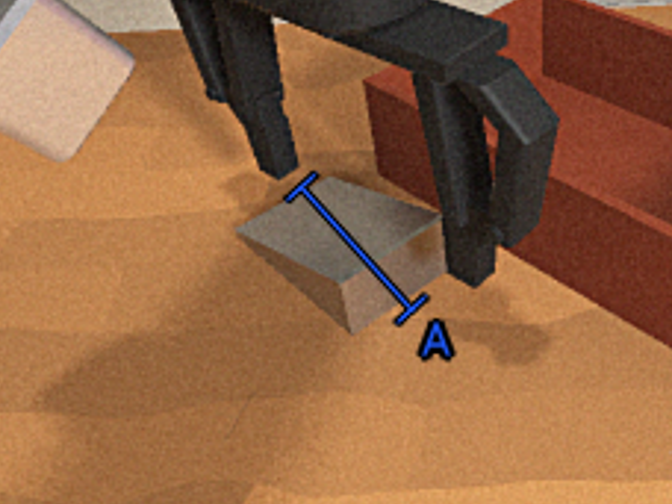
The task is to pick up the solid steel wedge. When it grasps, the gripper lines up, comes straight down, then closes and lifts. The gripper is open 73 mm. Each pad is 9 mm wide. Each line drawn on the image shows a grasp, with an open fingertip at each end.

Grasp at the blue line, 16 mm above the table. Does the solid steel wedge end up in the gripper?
No
